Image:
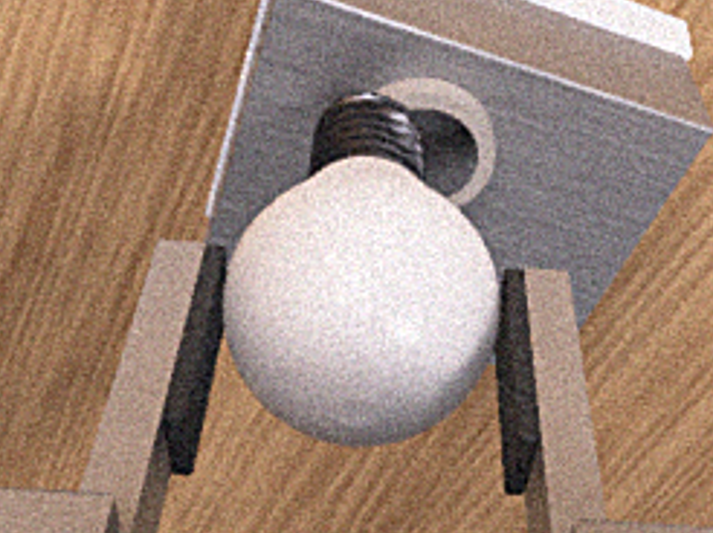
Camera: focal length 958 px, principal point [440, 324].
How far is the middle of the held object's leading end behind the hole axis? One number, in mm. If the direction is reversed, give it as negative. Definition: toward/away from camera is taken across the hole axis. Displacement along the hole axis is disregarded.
-3.4

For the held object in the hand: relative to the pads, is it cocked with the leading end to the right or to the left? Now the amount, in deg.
1.5° left

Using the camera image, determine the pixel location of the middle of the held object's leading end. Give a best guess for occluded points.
[368, 138]

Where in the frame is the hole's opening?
[421, 157]

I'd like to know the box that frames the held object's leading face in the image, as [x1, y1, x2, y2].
[317, 93, 419, 180]

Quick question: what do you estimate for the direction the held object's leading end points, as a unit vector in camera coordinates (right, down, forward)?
[-0.03, -0.70, 0.71]

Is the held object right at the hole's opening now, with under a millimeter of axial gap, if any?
Yes

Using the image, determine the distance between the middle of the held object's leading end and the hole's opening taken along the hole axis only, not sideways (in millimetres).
0.2

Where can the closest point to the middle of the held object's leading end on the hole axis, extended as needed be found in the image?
[421, 158]

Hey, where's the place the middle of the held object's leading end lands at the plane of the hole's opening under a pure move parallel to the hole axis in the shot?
[368, 138]
